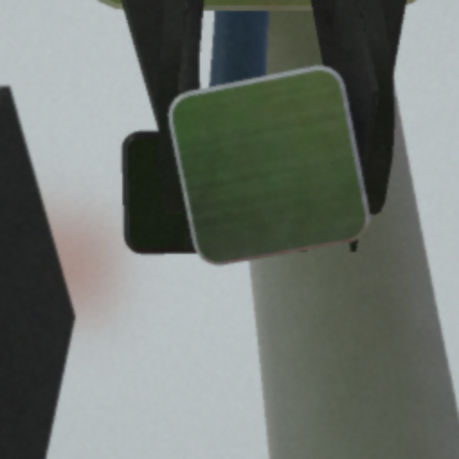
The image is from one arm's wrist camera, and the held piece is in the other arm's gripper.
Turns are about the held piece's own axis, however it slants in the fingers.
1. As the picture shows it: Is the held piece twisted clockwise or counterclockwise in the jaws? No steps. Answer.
Counterclockwise
